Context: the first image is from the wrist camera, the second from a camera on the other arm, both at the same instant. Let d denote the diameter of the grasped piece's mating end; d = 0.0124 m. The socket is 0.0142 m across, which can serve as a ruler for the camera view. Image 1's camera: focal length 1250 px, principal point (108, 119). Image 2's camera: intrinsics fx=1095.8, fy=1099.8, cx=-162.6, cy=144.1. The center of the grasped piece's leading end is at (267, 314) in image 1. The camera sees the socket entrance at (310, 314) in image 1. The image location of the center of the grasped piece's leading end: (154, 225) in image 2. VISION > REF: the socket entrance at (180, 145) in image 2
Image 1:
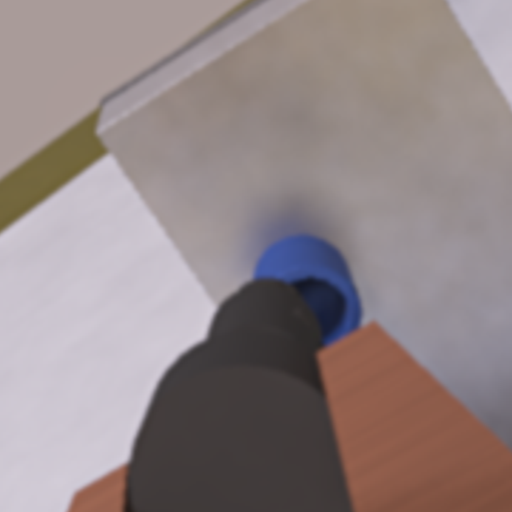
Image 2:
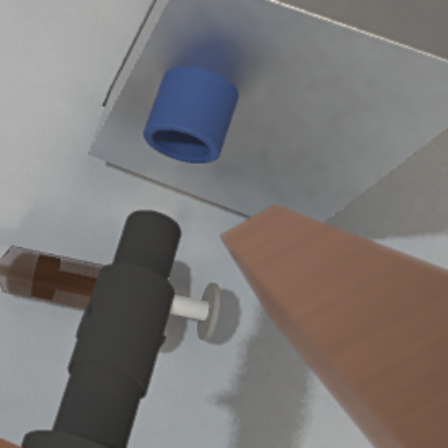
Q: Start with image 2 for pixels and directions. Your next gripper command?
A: Swing the grasped piece's tail end 11° farther from the camera, pivoting on its tip. Shift the grasped piece 15.4 mm farther from the camera. Then guide it straight in.
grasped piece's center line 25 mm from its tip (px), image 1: (262, 357)
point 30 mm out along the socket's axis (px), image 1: (328, 389)
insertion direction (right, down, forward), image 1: [0.06, -0.24, 0.97]
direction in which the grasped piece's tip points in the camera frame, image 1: [0.16, -0.09, 0.98]
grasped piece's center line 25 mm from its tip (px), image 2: (125, 320)
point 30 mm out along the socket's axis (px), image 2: (143, 254)
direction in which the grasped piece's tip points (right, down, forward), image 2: [0.39, -0.78, 0.49]
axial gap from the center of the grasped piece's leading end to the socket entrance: 28.0 mm
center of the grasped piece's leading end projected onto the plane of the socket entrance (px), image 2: (190, 119)
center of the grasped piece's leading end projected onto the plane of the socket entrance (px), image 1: (257, 253)
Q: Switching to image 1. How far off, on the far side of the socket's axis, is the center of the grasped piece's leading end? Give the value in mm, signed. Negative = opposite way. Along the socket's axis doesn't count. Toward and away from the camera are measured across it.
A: -13.7
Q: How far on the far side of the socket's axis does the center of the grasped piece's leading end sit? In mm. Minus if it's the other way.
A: -13.7
